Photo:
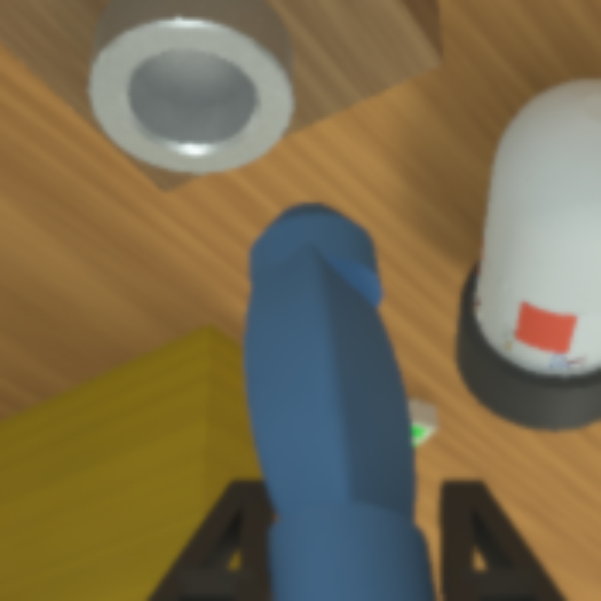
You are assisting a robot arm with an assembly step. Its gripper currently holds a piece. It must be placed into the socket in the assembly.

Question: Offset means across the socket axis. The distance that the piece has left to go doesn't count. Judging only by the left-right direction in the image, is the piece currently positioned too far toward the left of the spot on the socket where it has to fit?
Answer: No

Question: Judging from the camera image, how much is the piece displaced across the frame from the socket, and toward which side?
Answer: 13 mm toward the right

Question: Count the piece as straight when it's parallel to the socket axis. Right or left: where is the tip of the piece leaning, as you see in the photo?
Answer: left
